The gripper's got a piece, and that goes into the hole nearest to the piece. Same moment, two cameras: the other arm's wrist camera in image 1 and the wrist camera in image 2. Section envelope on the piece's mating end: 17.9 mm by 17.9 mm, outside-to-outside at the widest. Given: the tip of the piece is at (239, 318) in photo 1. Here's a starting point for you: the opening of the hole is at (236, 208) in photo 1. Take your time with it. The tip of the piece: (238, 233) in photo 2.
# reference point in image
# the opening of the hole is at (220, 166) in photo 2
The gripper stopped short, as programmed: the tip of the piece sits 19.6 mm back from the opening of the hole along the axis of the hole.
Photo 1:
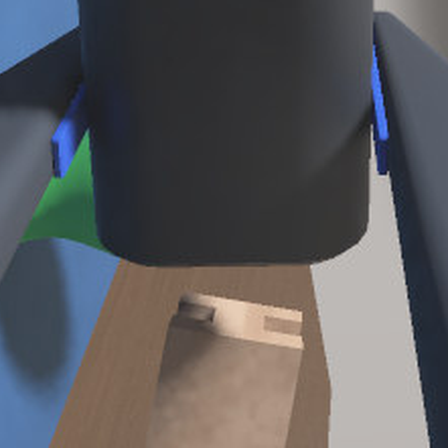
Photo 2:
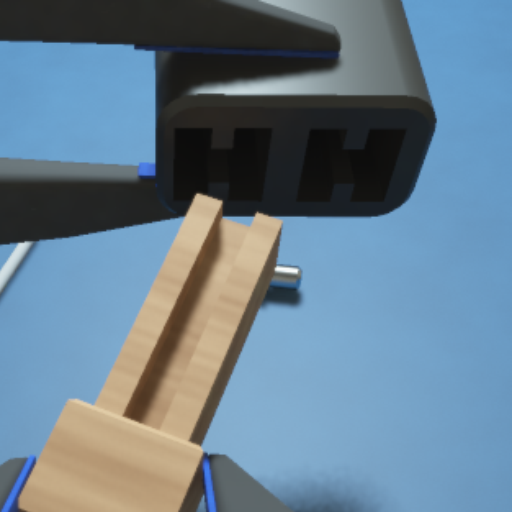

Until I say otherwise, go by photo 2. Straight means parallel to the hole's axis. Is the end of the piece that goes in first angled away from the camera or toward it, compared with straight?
toward
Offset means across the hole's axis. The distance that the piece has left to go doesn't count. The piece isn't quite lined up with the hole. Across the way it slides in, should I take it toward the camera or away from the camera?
toward
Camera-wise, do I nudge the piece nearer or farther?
nearer
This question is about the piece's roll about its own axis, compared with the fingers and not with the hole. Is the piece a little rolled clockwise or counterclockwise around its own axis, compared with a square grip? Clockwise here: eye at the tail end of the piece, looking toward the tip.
Counterclockwise
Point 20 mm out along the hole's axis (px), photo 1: (240, 333)
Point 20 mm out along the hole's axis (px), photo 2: (225, 233)
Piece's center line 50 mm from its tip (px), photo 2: (140, 448)
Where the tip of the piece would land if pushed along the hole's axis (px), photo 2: (232, 167)
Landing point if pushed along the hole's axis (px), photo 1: (235, 196)
